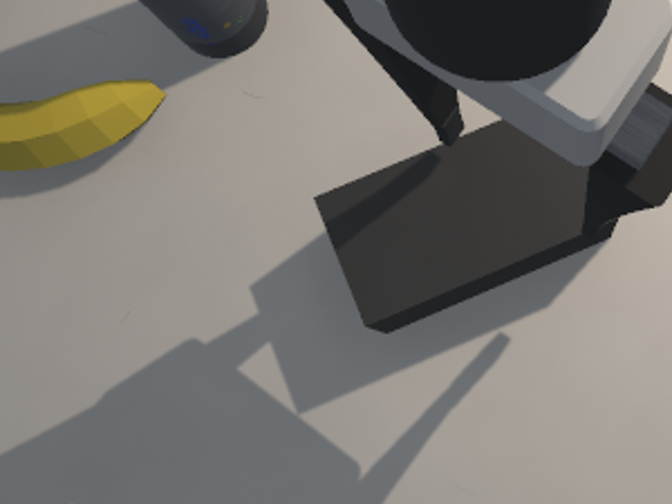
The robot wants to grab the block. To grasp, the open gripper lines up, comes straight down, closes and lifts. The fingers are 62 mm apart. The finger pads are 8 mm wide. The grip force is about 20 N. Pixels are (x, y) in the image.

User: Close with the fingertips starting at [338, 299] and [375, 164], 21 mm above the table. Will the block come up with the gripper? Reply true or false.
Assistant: false
